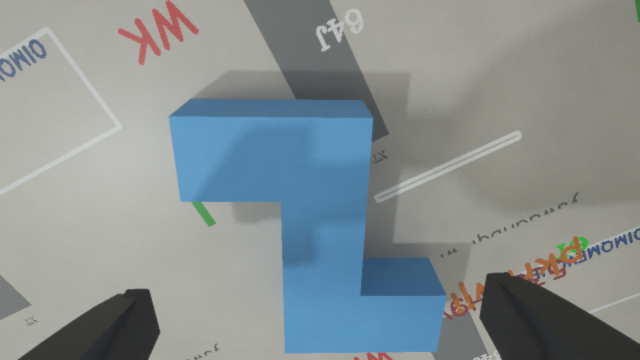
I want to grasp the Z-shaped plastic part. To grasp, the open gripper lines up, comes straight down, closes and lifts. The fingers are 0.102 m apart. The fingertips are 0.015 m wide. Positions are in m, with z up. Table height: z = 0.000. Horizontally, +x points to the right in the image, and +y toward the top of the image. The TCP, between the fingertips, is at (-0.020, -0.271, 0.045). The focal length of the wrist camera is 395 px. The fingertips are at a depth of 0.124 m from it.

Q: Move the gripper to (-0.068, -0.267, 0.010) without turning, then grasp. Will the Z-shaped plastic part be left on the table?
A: Yes
